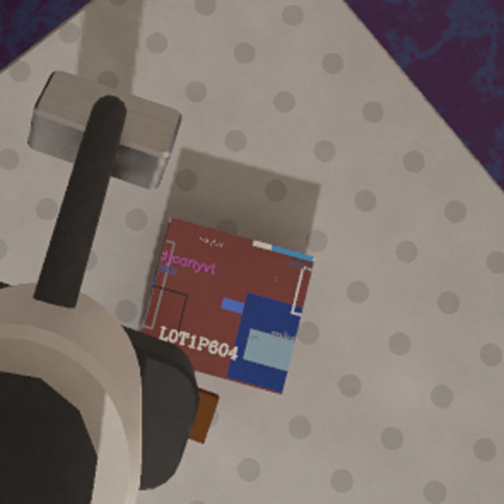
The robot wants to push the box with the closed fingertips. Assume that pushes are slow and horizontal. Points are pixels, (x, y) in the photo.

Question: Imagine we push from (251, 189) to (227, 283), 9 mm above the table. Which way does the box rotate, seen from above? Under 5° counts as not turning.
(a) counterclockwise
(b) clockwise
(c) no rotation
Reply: c
